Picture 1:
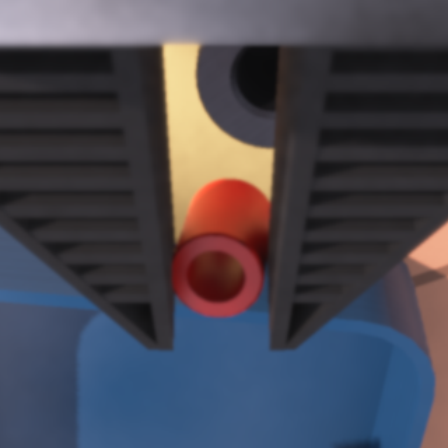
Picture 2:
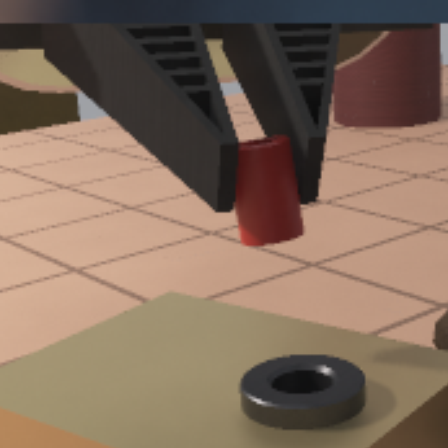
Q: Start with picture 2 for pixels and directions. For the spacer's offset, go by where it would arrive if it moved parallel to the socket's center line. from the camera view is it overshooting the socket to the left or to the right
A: to the left
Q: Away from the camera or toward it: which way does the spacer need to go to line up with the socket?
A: away
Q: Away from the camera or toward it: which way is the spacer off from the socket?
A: toward
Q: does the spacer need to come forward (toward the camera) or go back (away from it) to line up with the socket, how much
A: back, 7.6 mm
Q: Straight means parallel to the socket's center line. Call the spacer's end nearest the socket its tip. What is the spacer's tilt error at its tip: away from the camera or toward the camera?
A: The tip is off by 4° toward the camera.
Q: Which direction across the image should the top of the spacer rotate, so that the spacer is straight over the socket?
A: Right
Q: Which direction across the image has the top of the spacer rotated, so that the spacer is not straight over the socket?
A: Left
